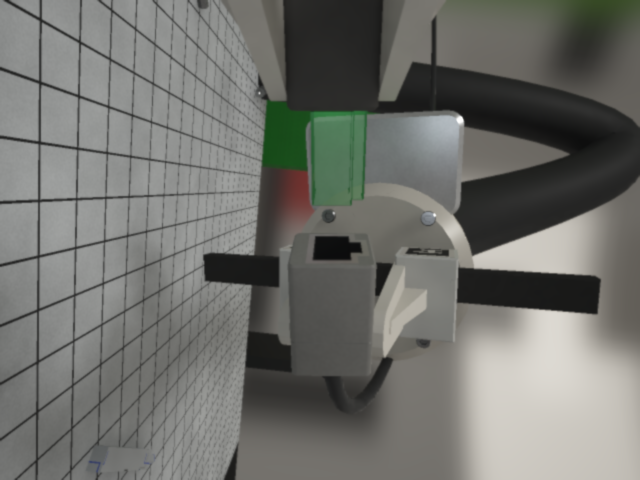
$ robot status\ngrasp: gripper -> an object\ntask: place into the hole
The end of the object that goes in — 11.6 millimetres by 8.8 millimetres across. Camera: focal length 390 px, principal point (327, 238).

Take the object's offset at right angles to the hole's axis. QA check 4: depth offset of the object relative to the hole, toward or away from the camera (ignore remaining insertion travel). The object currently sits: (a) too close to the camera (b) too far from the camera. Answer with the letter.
a
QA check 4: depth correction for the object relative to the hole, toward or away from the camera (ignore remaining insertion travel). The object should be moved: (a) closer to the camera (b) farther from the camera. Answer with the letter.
b
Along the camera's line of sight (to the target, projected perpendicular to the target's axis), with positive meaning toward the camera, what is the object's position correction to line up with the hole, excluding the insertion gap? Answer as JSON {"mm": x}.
{"mm": -1.8}
